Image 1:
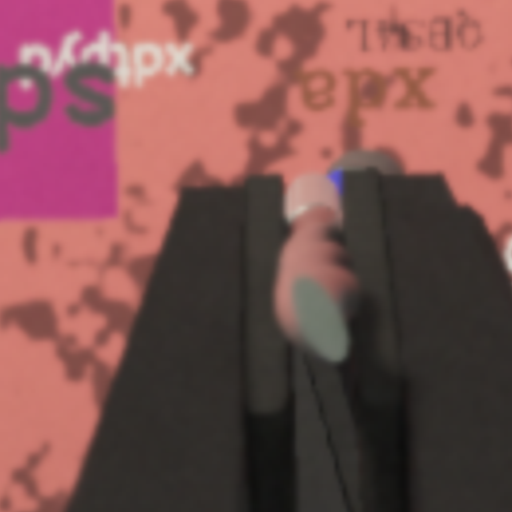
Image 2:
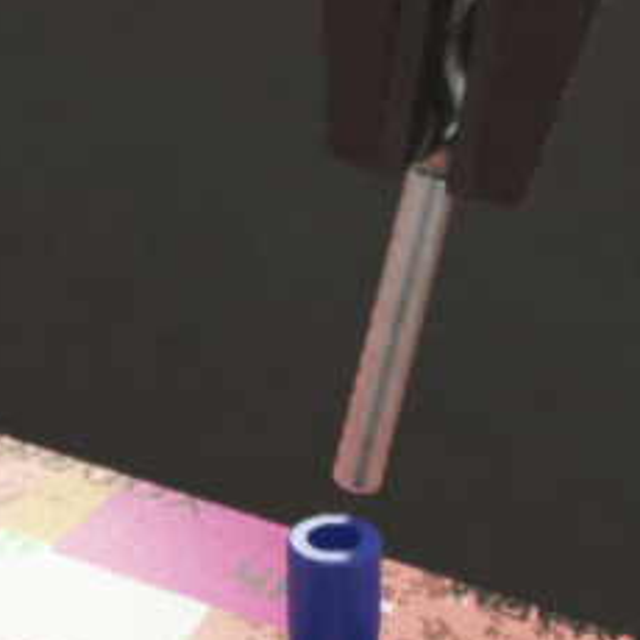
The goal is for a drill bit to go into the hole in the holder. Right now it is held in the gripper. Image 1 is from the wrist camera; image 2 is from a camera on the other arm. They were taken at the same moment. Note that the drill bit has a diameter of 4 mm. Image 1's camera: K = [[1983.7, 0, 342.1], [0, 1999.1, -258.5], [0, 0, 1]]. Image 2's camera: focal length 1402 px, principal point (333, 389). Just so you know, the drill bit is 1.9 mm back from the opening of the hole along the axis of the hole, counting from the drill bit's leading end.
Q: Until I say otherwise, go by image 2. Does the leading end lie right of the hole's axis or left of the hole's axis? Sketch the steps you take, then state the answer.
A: Leading end at (355, 484), hole at (333, 537)
Gap along the axis ≈ 1.9 mm
Pushed straight in, it lands at (355, 503)
Its miss has a component of 21.2 px right
Scale that way ≈ 12.21 px/mm
Offset = 21.2 / 12.21 = 1.7 mm
=> Right
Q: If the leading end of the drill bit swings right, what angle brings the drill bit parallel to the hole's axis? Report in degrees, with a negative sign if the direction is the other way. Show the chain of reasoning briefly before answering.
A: Leading end at (355, 484)
30 mm back along its center line: (444, 130)
If it were straight, that would be at (358, 129)
The difference has a component of 88.3 px right
At about 13.35 px/mm, that's 88.3 / 13.35 = 6.6 mm
Its back end leans asin(6.6 / 30) = 13° that way, so its leading end points left
=> +13
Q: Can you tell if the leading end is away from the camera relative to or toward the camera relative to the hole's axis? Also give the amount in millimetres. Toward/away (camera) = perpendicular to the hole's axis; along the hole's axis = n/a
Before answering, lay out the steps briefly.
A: Image 2: leading end at (355, 484), hole at (333, 537)
Image 1: leading end at (313, 200), hole at (318, 271)
Let g be the gap along the axis, d the offset away from image 2's camera, and s the offset to the right in image 2
s ≈ 1.7 mm
In image 2 it looks 4.4 mm out along the axis: 0.85 g + 0.52 d = 4.4
In image 1 it looks -4.0 mm out along the axis: 0.32 g - 0.61 d - 0.72 s = -4.0
Solving: g = 1.8 mm, d = 5.5 mm
=> 5.5 mm away
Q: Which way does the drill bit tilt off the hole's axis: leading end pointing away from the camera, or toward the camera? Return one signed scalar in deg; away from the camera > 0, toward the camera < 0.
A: -6
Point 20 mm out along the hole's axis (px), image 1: (264, 360)
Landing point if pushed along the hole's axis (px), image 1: (317, 193)
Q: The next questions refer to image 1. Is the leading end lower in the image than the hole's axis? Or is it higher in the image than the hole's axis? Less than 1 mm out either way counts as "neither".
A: Higher
